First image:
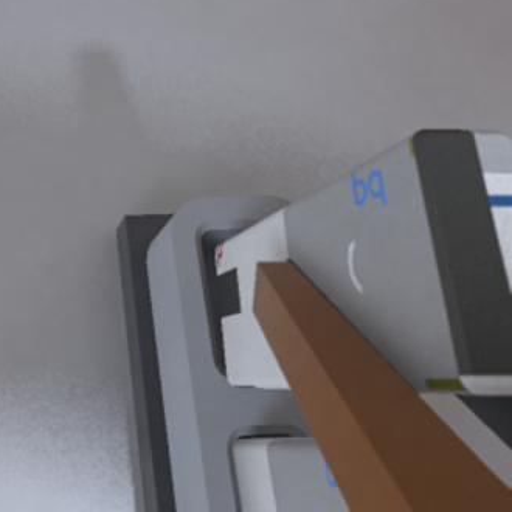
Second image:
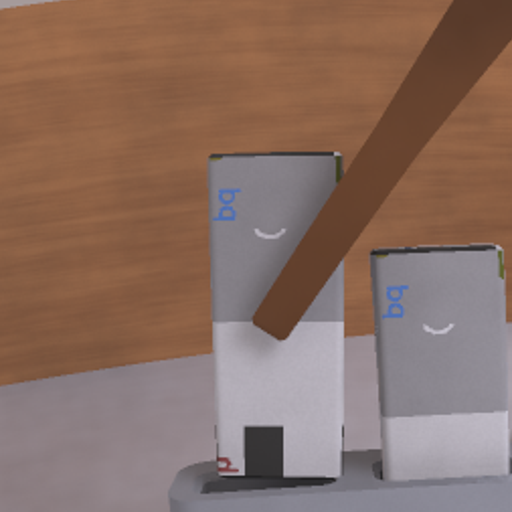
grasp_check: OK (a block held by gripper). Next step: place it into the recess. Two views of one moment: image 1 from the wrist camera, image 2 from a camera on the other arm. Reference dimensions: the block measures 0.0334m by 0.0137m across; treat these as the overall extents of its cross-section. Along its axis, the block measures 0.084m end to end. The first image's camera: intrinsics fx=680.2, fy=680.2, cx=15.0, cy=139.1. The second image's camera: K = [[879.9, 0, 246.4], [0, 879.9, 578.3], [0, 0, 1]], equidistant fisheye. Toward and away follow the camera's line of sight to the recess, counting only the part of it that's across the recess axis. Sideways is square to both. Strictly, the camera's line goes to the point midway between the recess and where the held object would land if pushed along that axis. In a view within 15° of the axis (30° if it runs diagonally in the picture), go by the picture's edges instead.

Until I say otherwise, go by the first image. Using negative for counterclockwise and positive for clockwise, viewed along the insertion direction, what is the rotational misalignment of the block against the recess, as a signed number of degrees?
+2°

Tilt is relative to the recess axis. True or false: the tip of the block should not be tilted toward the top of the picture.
True

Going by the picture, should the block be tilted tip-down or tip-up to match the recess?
tip-down

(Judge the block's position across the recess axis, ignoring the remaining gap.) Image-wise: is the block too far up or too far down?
Too far down
